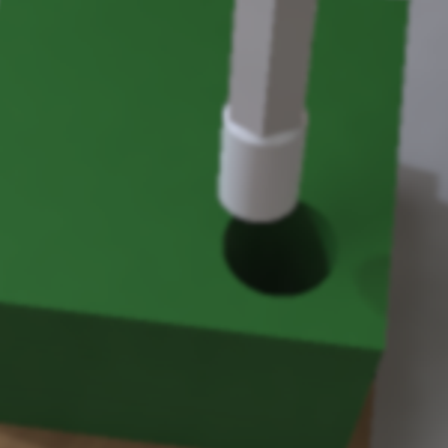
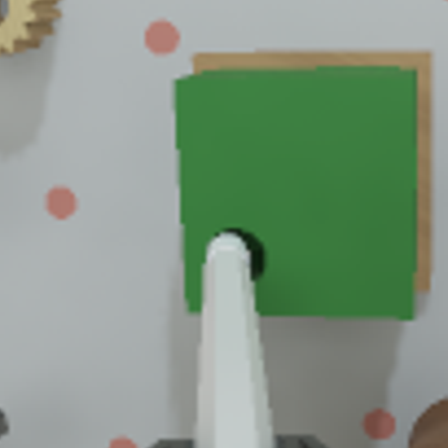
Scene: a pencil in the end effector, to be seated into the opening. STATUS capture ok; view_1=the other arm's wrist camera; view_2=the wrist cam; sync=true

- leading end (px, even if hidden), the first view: x=257, y=198
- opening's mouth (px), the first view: x=280, y=246
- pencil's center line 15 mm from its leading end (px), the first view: x=266, y=105
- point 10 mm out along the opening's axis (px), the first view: x=288, y=204
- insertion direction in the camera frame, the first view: [0.01, 0.42, 0.91]
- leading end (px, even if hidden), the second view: x=226, y=254
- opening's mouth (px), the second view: x=235, y=258
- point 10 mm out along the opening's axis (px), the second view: x=228, y=269
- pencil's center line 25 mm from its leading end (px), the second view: x=227, y=278
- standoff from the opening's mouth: 11 mm
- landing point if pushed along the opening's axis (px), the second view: x=235, y=243
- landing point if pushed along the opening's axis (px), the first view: x=250, y=243
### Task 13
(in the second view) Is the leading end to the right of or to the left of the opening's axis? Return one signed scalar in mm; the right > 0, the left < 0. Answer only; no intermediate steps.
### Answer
0
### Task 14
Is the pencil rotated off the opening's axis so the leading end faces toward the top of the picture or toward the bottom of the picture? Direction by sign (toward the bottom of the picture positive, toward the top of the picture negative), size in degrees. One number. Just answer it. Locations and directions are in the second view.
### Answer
+3
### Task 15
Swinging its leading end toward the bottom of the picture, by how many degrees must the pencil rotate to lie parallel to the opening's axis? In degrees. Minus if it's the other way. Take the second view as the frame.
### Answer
-3
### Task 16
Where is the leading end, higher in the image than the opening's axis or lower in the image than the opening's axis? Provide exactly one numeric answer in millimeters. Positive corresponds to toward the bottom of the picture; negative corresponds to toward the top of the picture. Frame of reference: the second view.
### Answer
-4
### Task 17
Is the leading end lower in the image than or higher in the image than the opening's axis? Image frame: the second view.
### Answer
higher
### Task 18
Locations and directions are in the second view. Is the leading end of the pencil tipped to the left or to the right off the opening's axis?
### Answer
left
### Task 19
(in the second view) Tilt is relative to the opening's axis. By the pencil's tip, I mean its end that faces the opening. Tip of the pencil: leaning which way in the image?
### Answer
Left
